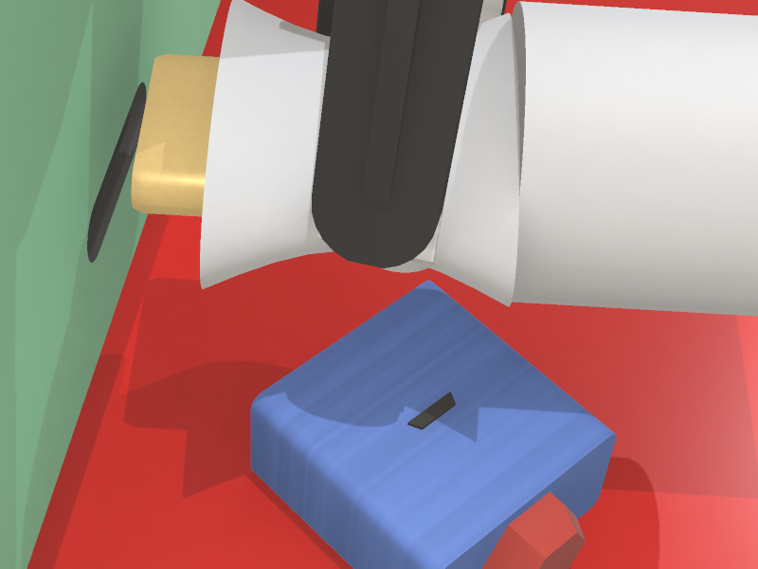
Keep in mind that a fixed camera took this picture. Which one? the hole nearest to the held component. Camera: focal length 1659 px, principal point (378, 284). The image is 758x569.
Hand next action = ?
Tilt the held component's rear end 5° down in the image and 4° towards the camera, pivoting on its tip. Roll it 3° counterclockwise, as seen from its rear end. Shift the held component 5 mm down in the image and 5 mm away from the camera. Then guide it straight in.
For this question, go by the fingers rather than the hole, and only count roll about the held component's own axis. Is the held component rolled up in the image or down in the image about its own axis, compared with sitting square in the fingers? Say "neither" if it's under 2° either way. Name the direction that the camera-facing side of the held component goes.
down
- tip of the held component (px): (145, 130)
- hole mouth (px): (118, 169)
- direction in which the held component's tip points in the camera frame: [-1.00, -0.06, -0.02]
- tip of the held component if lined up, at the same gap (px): (146, 173)
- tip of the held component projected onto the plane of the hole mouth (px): (116, 125)
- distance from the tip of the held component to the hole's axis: 7 mm
